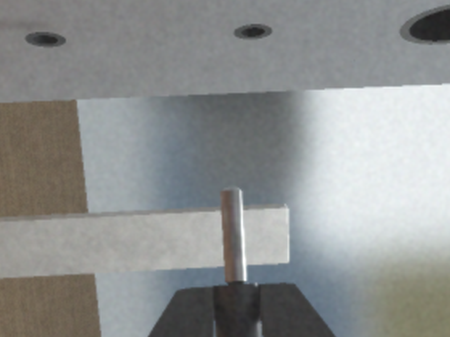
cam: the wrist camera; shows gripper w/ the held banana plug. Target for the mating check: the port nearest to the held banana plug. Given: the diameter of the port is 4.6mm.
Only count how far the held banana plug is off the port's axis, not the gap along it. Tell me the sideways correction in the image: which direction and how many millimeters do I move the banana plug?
Right, 5.8 mm
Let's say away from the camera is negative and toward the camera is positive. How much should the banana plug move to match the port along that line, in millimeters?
-2.1 mm
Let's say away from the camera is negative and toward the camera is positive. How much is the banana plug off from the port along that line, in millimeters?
+2.1 mm
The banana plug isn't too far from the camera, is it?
No, it isn't.
